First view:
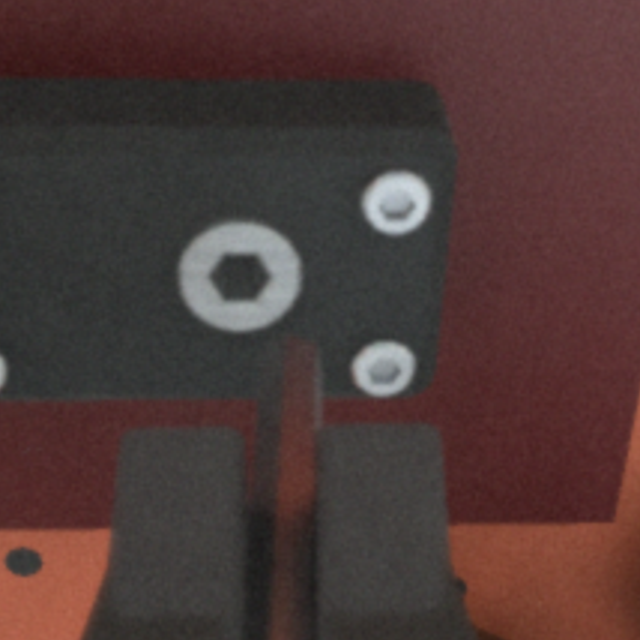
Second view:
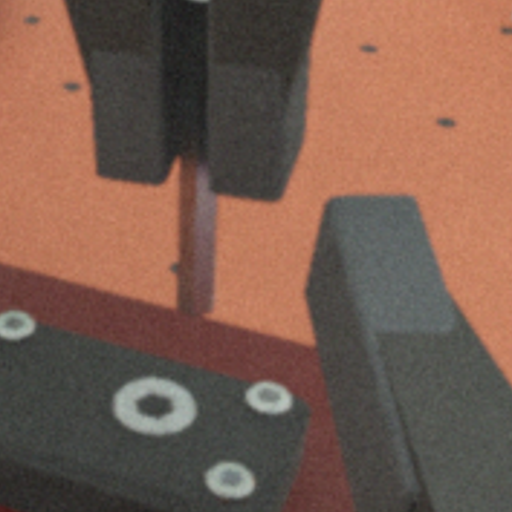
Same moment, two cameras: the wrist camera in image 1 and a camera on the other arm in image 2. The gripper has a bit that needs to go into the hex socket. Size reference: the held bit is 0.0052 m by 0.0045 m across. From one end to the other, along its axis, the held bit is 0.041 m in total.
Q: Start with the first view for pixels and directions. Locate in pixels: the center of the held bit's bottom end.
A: (291,359)
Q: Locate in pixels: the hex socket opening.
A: (240,281)
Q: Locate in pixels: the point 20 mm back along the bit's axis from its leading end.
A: (285,502)
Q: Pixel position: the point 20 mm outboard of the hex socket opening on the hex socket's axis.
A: (248,411)
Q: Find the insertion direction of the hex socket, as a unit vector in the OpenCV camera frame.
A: [-0.06, -0.67, 0.74]
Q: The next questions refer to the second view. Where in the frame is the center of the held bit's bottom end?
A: (195,307)
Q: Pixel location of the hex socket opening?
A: (154,403)
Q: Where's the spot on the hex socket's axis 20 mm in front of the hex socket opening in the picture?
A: (164,285)
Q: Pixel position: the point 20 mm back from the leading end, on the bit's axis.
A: (199,167)
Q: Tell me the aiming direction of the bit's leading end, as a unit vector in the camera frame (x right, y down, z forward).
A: [0.07, 0.82, 0.56]
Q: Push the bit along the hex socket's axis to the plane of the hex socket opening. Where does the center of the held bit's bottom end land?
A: (185,401)
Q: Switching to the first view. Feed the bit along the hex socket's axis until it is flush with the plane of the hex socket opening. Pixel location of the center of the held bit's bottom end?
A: (281,258)
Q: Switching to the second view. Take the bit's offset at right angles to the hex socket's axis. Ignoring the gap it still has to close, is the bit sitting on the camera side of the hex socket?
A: No
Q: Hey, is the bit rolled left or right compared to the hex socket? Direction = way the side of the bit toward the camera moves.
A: Left
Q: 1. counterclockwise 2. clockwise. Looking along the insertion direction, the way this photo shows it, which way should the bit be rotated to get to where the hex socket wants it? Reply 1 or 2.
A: 1
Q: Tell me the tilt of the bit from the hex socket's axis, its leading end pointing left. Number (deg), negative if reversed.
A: -4
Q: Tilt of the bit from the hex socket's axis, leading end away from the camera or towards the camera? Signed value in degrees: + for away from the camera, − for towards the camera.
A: -4
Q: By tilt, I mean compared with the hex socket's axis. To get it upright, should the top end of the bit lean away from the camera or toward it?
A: toward
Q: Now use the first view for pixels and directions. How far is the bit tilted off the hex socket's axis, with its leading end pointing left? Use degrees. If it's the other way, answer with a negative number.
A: -4
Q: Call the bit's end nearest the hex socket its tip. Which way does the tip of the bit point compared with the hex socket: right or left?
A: Right
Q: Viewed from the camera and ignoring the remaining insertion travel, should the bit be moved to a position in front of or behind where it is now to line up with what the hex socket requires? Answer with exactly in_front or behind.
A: behind
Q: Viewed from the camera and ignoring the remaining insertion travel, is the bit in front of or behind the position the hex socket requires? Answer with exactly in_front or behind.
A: in_front
